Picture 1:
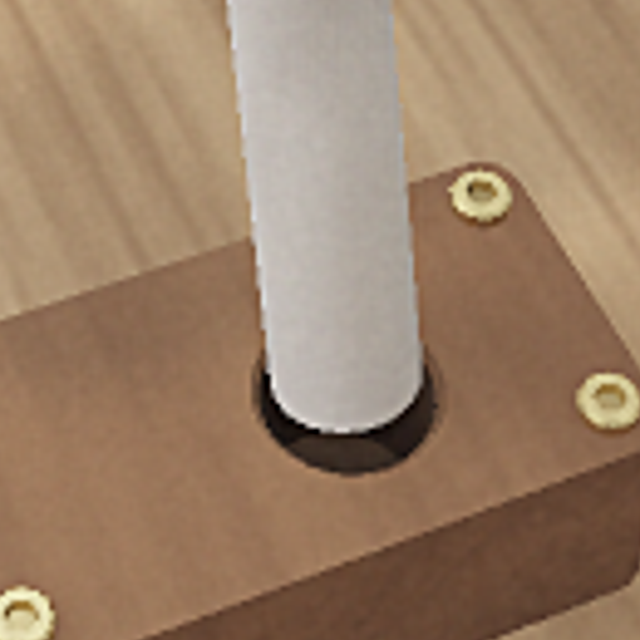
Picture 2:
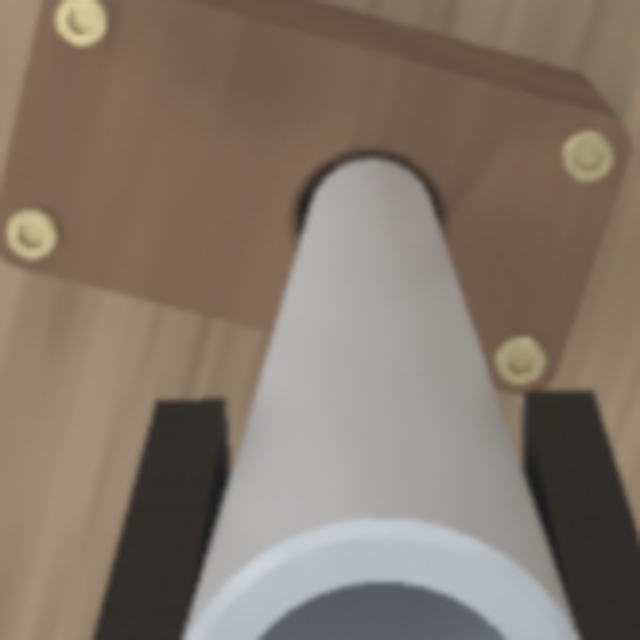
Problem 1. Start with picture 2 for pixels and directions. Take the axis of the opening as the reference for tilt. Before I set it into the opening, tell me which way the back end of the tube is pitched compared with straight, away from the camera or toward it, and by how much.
Toward the camera by 10°
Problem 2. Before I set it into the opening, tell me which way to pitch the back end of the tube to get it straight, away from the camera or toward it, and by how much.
Away from the camera by 10°
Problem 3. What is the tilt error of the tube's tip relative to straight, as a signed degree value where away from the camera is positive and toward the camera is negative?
+10°
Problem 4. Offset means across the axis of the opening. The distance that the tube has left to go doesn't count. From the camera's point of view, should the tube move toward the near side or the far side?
Toward the far side.
